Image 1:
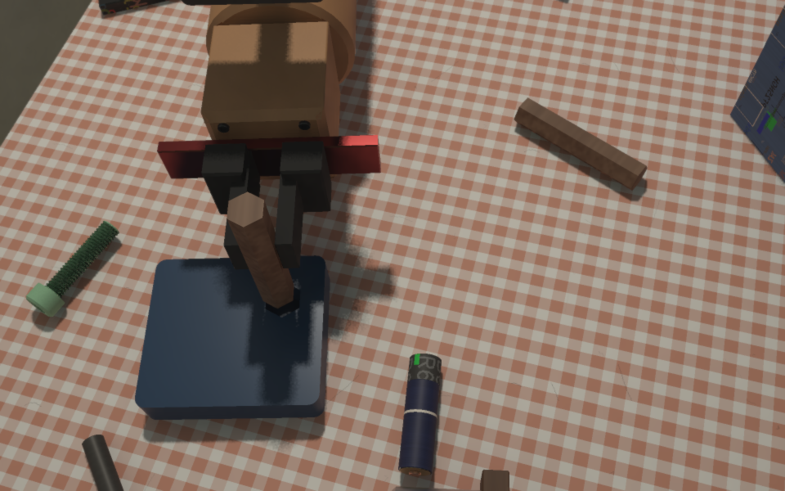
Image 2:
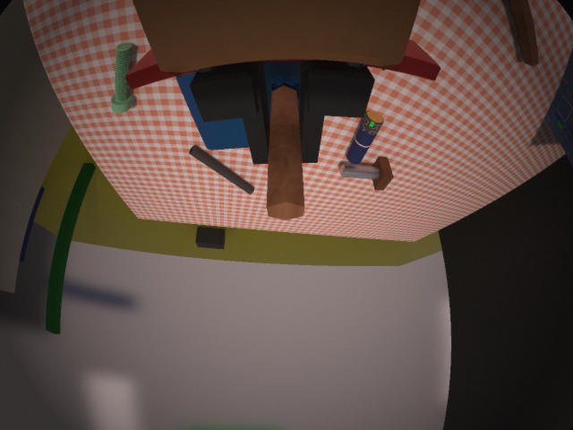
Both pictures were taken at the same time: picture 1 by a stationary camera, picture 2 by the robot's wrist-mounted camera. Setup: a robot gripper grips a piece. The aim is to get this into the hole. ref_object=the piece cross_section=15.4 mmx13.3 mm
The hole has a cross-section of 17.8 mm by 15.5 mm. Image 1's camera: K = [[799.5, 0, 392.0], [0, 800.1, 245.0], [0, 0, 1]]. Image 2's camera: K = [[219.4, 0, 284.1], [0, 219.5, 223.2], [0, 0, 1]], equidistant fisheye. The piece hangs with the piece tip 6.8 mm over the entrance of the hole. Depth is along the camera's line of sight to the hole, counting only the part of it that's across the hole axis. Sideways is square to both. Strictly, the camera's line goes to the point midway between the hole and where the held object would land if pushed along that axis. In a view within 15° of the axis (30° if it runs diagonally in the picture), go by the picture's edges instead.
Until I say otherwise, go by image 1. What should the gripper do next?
It's lined up and straight, so push it straight in.
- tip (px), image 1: (278, 293)
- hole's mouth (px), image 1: (283, 299)
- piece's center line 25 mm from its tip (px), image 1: (268, 266)
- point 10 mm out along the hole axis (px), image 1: (279, 289)
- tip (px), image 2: (284, 96)
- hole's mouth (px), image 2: (285, 90)
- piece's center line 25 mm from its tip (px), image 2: (284, 125)
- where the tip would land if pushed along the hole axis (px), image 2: (284, 90)
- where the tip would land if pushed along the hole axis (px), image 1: (281, 299)
